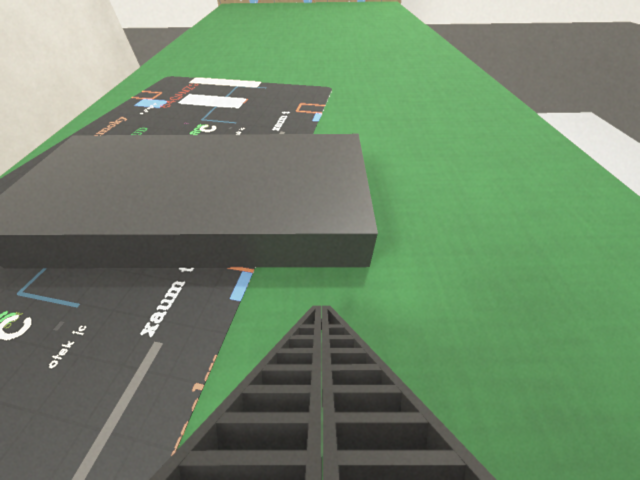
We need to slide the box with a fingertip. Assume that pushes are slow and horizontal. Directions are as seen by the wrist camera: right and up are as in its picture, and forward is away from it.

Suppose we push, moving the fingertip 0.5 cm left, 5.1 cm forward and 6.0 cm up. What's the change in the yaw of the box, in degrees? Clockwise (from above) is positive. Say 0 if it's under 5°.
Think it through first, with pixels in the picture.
The push goes from (321, 315) to (314, 201).
In the picture, it goes mostly up.
The center of mass is at (202, 193).
The push's line passes right of the center of mass.
Pushing up, right of the center of mass, turns it counterclockwise.
Answer: -17
